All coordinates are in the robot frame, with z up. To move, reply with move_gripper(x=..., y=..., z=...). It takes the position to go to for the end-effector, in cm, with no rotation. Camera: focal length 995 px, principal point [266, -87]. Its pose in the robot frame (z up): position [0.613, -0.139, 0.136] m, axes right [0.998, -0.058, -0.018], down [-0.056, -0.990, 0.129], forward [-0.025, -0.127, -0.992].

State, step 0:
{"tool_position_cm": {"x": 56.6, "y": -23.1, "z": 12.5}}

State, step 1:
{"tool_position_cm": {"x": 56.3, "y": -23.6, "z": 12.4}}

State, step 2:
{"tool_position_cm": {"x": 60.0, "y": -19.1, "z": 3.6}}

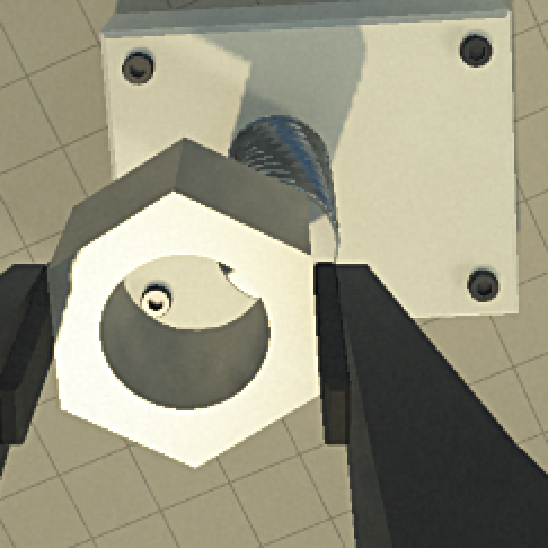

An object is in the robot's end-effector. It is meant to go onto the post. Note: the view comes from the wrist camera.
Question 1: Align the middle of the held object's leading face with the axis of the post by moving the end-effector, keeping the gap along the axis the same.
move_gripper(x=60.9, y=-19.5, z=3.6)

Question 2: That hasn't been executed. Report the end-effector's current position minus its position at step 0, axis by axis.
{"x": 3.4, "y": 4.0, "z": -8.9}
